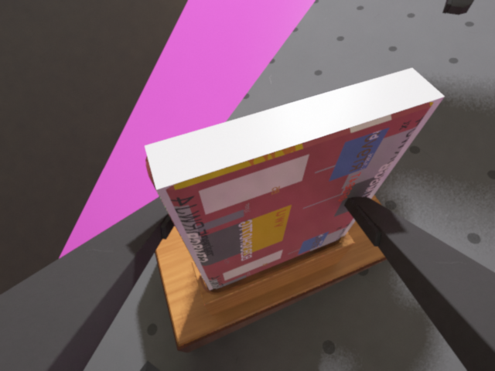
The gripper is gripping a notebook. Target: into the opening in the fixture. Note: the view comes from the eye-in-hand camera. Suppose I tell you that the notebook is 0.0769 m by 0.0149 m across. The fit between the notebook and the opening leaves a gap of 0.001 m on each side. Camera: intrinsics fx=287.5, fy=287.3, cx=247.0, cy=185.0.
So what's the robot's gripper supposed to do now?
It's lined up and straight, so slide it straight in.
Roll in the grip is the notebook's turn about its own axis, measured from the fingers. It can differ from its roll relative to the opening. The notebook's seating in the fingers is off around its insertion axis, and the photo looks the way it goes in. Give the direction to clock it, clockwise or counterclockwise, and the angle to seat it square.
clockwise, 24°
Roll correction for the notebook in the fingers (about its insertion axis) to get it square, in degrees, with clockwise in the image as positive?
24°
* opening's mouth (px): (274, 252)
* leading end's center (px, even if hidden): (274, 250)
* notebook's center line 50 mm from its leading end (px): (283, 204)
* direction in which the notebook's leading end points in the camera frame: [0.01, 0.53, 0.85]
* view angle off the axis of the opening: 20 degrees
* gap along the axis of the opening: 0.30 cm
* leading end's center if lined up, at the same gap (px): (274, 250)
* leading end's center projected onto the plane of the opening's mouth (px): (273, 252)
